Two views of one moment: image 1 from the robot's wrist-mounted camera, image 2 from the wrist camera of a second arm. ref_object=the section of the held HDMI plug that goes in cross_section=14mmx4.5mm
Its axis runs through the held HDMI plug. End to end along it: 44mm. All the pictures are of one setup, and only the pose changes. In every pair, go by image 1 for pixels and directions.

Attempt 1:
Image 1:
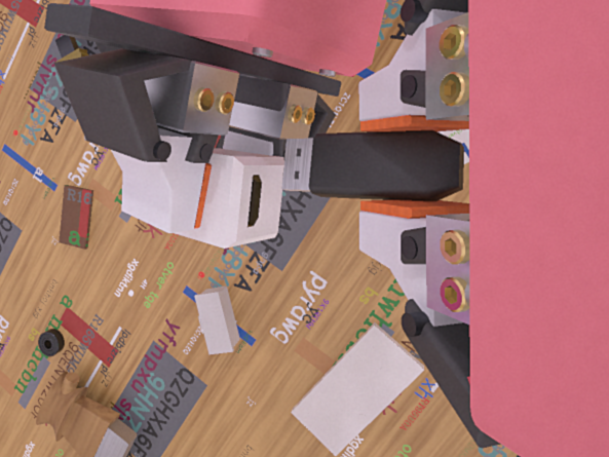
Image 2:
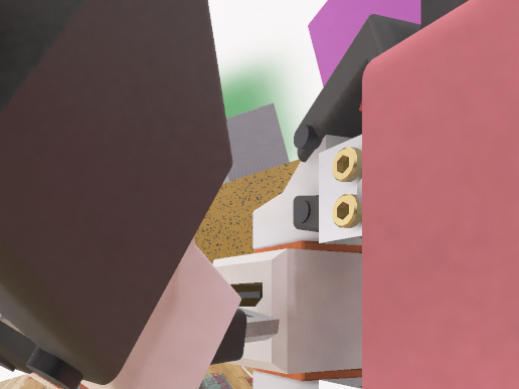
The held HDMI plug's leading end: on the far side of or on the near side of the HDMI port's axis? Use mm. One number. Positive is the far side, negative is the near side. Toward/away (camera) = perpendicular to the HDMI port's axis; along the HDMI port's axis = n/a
4.0
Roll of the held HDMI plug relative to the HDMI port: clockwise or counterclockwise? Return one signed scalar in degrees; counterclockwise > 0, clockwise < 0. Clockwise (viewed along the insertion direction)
-12
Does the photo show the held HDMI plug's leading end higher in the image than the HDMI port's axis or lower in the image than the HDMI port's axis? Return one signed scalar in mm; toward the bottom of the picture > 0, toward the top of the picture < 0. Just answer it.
-11.2
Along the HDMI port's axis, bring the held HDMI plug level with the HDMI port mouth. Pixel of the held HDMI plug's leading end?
[269, 162]

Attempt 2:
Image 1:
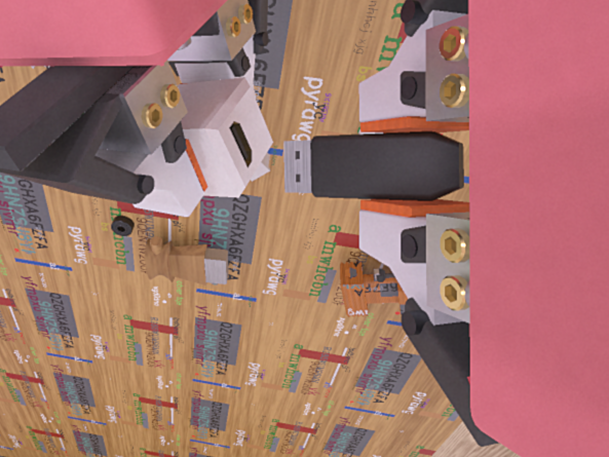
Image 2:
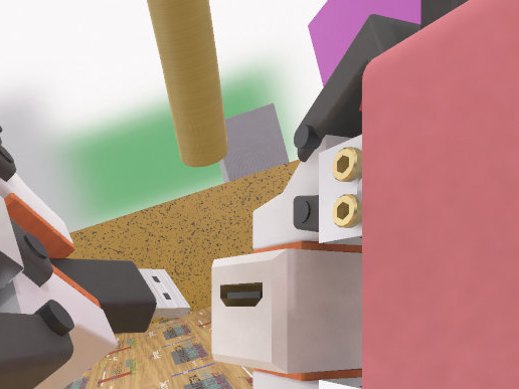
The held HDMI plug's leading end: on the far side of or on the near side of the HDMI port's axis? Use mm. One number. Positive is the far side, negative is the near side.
5.5
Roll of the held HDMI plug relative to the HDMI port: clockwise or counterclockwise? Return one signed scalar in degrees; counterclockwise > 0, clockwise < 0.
-39
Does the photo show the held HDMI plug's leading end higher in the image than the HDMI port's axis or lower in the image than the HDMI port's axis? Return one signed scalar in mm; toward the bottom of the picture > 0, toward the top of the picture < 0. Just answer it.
6.6
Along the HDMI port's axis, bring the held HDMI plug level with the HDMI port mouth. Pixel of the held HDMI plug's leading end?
[252, 166]

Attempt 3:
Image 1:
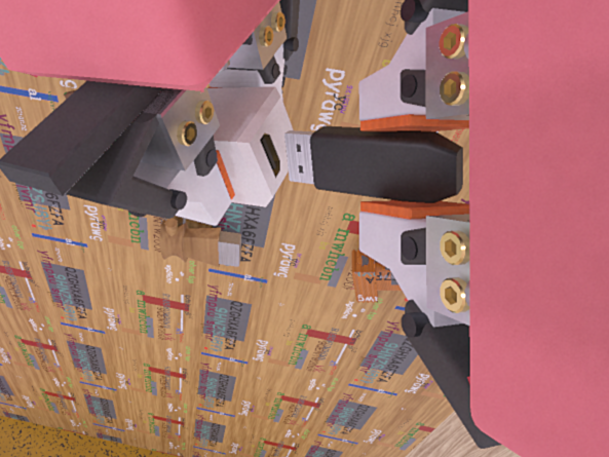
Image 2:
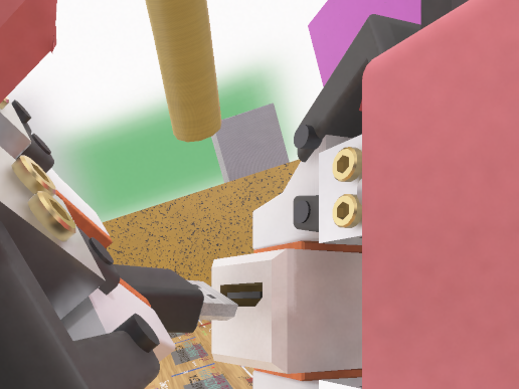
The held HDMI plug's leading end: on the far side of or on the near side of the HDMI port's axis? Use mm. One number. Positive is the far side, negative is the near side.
2.0
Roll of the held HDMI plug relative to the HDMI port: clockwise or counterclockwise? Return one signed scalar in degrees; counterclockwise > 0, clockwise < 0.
-22
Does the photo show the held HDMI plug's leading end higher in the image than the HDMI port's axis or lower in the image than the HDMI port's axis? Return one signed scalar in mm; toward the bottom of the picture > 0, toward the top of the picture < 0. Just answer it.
-0.1
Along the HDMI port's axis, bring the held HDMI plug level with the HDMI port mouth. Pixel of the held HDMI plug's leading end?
[275, 153]

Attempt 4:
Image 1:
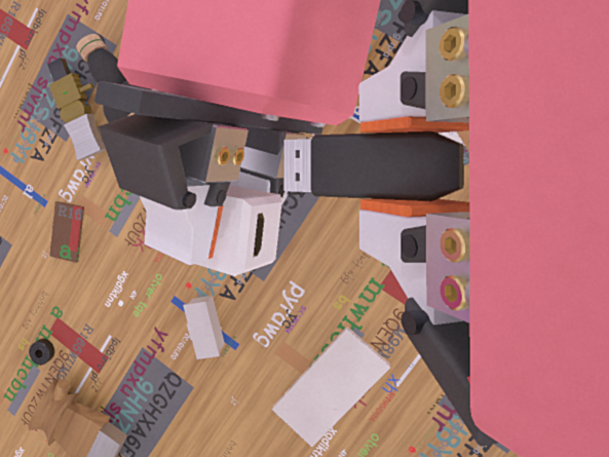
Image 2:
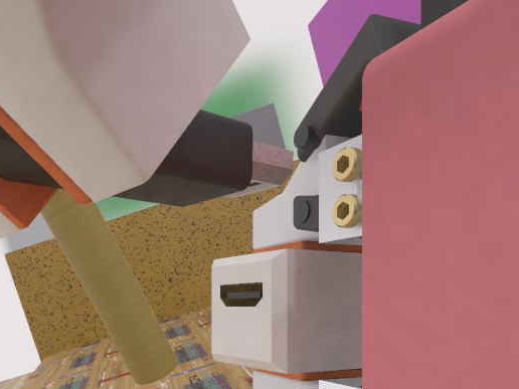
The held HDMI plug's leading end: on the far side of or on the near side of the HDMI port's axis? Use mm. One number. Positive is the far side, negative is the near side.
-21.6
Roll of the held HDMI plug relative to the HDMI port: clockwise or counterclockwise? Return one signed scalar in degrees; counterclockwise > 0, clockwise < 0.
0
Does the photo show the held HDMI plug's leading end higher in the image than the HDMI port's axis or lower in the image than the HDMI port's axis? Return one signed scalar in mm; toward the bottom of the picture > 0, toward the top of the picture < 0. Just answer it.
-22.0
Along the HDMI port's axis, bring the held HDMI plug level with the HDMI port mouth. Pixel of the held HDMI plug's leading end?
[238, 158]
